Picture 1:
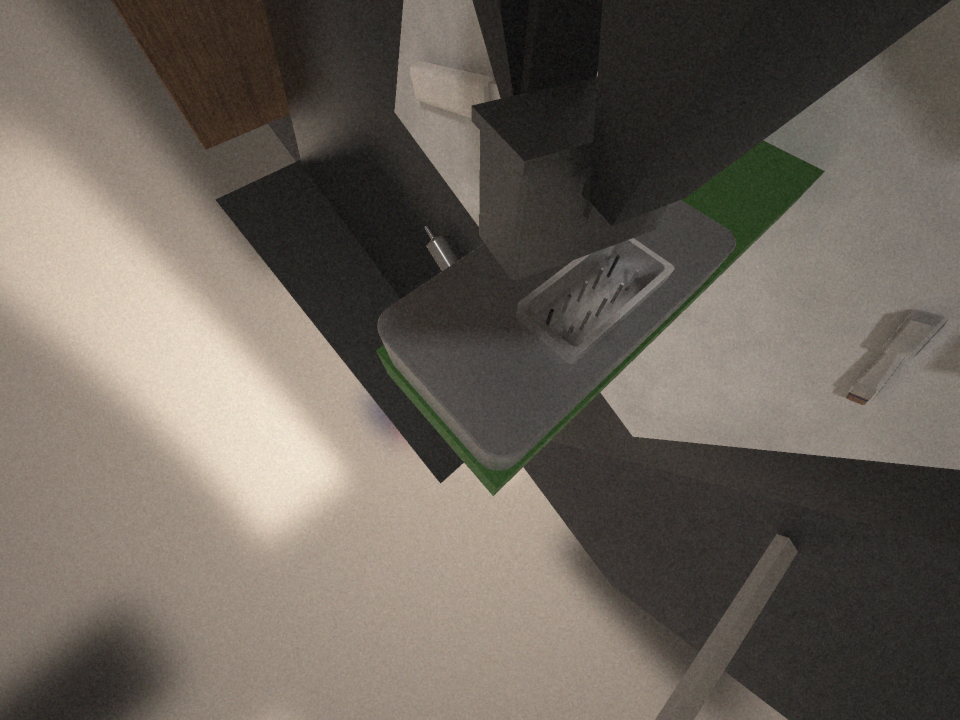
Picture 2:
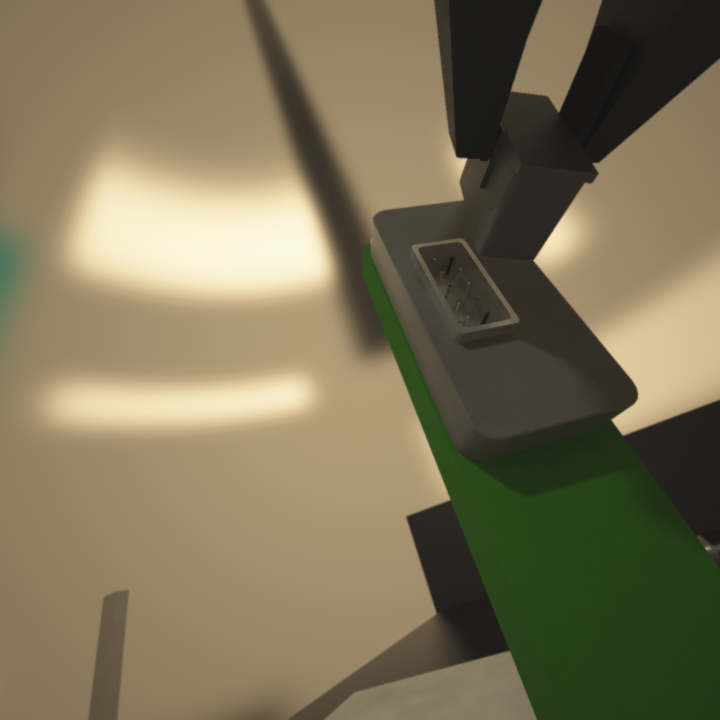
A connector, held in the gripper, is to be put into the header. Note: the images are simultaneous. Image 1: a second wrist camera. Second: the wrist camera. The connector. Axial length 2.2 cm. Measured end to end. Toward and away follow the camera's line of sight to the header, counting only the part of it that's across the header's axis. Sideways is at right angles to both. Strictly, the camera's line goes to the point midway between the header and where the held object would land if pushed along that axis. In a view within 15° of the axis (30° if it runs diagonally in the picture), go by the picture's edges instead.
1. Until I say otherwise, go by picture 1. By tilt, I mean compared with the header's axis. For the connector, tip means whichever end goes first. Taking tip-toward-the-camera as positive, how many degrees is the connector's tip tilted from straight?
4 degrees
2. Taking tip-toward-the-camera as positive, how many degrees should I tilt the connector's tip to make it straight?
-4 degrees
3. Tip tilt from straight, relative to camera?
4° toward the camera.
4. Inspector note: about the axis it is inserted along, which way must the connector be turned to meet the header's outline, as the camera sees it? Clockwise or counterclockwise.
counterclockwise
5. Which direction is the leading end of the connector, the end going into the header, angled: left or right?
right
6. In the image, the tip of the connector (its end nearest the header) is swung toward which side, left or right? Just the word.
right
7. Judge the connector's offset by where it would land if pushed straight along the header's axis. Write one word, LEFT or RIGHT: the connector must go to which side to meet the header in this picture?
RIGHT
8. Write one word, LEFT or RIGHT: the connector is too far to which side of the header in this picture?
LEFT
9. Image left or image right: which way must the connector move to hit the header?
Image right
